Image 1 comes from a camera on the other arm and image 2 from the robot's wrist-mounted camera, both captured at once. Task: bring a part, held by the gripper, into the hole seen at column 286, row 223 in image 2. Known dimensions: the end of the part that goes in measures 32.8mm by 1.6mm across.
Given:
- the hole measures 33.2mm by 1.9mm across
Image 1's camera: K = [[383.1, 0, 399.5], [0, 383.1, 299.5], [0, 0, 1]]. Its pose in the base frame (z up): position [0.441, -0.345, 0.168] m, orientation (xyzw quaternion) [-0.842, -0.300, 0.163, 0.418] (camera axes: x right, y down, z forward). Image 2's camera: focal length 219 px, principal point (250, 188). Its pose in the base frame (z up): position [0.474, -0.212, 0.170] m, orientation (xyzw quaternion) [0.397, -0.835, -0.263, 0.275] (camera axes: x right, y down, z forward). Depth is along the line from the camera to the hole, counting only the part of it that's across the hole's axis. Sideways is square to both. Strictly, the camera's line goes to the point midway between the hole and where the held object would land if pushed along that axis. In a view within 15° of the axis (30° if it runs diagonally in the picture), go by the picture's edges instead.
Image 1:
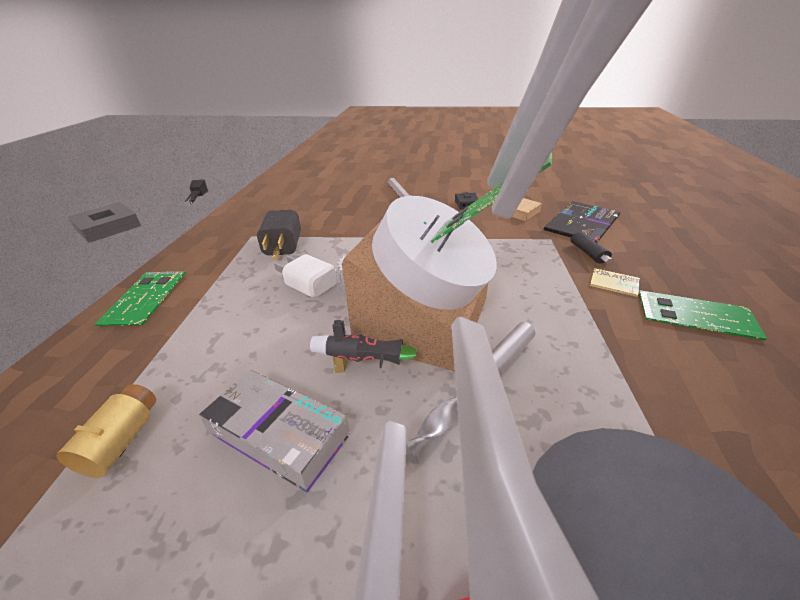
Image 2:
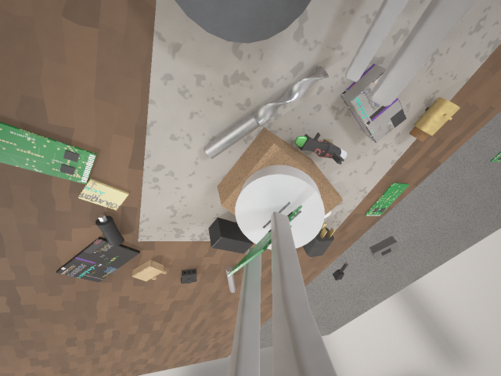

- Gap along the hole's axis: 4.3 mm
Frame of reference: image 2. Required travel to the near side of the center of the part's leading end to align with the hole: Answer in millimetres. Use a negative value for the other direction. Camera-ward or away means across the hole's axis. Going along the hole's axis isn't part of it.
-8.8
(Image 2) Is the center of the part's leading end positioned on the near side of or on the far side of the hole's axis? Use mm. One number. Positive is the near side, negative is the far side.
8.8
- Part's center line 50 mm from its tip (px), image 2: (258, 248)
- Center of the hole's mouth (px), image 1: (430, 226)
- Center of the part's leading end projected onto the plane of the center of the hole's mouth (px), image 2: (286, 214)
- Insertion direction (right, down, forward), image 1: [-0.42, 0.60, 0.68]
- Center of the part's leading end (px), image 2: (286, 217)
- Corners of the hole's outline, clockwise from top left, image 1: (437, 214), (440, 216), (422, 240), (419, 238)
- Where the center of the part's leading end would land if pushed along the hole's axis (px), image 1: (435, 237)
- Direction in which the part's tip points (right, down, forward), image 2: [0.48, -0.26, 0.84]
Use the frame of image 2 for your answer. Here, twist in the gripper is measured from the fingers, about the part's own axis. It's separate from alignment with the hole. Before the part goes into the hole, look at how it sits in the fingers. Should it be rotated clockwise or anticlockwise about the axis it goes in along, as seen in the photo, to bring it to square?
It should be rotated anticlockwise.
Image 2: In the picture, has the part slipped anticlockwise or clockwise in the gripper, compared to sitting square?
clockwise
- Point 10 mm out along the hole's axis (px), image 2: (286, 231)
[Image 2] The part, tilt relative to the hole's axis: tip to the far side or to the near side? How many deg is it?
Far side, 9.3°
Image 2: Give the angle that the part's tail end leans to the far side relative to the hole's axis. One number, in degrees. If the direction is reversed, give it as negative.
-9.3
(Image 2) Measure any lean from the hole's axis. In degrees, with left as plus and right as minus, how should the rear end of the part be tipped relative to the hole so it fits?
-19.9°
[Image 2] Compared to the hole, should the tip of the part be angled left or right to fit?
Left.
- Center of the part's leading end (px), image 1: (438, 232)
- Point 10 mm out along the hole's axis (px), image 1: (438, 213)
